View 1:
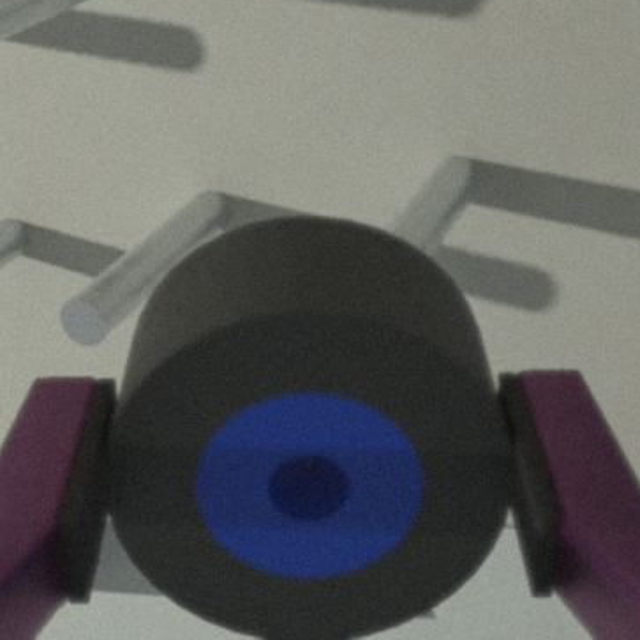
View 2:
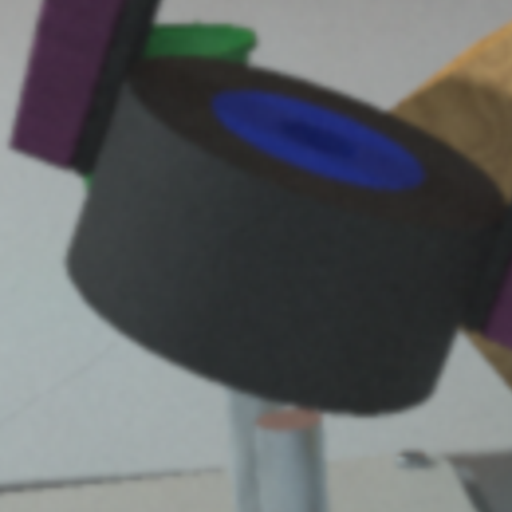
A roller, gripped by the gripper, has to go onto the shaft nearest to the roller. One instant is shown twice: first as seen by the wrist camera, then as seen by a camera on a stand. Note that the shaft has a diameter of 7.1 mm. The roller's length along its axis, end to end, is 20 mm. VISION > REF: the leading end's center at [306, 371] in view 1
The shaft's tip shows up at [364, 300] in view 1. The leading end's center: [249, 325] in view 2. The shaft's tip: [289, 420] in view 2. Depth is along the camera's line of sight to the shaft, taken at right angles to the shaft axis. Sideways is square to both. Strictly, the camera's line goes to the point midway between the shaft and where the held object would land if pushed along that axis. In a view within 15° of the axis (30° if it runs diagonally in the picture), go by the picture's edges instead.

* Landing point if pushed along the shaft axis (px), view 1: [343, 324]
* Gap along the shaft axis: 11 mm
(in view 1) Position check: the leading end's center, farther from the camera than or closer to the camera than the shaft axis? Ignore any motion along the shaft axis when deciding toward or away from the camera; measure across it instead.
Farther
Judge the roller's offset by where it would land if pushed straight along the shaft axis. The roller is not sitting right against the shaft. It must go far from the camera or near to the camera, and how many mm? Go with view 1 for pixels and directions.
Near to the camera, by 5 mm.
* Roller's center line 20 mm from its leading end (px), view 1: [308, 485]
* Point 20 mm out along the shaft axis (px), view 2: [275, 230]
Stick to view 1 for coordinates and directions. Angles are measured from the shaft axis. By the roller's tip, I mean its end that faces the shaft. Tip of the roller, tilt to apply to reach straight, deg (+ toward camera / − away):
12.8°
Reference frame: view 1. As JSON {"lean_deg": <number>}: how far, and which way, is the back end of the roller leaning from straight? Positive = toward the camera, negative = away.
{"lean_deg": 12.8}
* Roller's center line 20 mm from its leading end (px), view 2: [316, 143]
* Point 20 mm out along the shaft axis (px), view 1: [295, 388]
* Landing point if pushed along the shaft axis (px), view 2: [257, 431]
